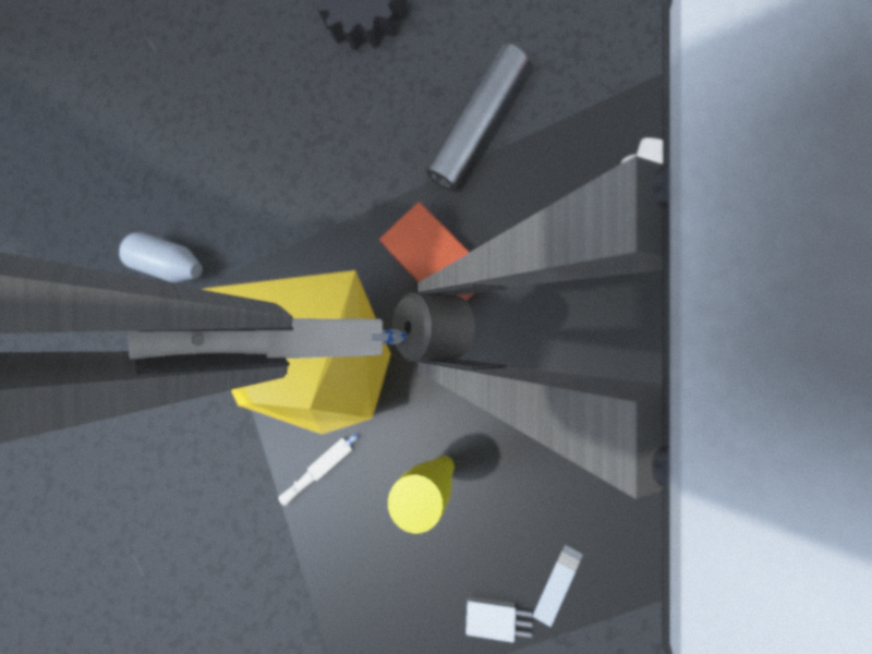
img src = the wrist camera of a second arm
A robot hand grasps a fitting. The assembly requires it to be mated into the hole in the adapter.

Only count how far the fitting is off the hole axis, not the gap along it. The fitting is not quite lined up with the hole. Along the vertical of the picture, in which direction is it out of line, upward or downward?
Downward
